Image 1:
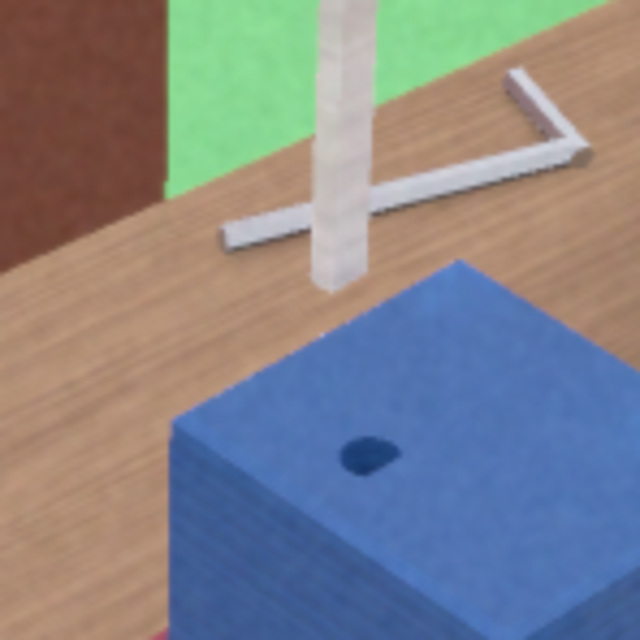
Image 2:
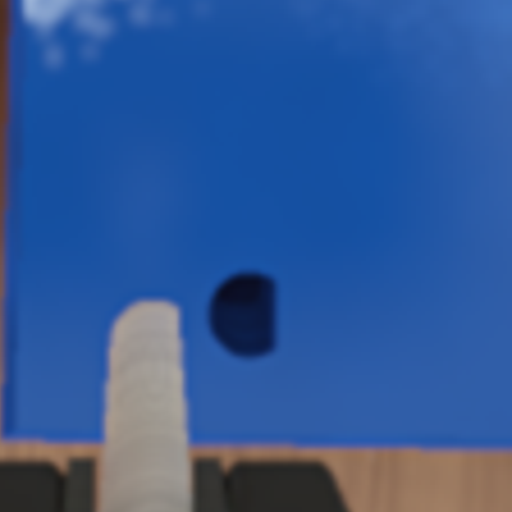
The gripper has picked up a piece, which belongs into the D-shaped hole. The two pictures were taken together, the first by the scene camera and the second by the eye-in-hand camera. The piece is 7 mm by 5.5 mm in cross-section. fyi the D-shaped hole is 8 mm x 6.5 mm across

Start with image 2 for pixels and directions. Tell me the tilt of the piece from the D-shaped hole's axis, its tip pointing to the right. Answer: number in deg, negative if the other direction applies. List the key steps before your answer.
Tip at (153, 343)
30 mm back along its center line: (155, 457)
If it were straight, that would be at (155, 457)
The difference has a component of 0.0 px to the left
At about 14.85 px/mm, that's 0.0 / 14.85 = 0.0 mm
Its rear end leans asin(0.0 / 30) = 0° that way
Answer: 0
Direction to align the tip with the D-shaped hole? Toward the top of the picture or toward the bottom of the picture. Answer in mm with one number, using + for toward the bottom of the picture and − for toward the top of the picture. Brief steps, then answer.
Tip at (153, 343), D-shaped hole at (249, 314)
Gap along the axis ≈ 21.5 mm
Pushed straight in, it lands at (152, 285)
Its miss has a component of 29.5 px toward the top of the picture
Scale that way ≈ 10.95 px/mm
Offset = 29.5 / 10.95 = 2.7 mm
Answer: 2.7
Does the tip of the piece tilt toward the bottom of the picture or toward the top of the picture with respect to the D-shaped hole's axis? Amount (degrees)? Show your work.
Tip at (153, 343)
30 mm back along its center line: (155, 457)
If it were straight, that would be at (155, 457)
The difference has a component of 0.0 px toward the top of the picture
At about 15.6 px/mm, that's 0.0 / 15.6 = 0.0 mm
Its rear end leans asin(0.0 / 30) = 0° that way
Answer: 0°
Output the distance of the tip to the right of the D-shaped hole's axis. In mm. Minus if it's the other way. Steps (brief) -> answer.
Tip at (153, 343), D-shaped hole at (249, 314)
Gap along the axis ≈ 21.5 mm
Pushed straight in, it lands at (152, 285)
Its miss has a component of 97.5 px to the left
Scale that way ≈ 10.54 px/mm
Offset = 97.5 / 10.54 = 9.3 mm
Answer: -9.3
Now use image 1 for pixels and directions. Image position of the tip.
(338, 277)
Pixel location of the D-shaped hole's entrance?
(370, 457)
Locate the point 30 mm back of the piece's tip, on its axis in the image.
(345, 75)
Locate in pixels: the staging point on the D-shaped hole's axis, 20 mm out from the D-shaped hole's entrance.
(376, 329)
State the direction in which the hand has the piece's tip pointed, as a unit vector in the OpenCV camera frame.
[-0.06, 0.79, 0.60]
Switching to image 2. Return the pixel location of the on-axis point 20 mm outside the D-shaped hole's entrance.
(263, 372)
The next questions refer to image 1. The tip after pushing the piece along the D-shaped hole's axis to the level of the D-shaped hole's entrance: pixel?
(333, 414)
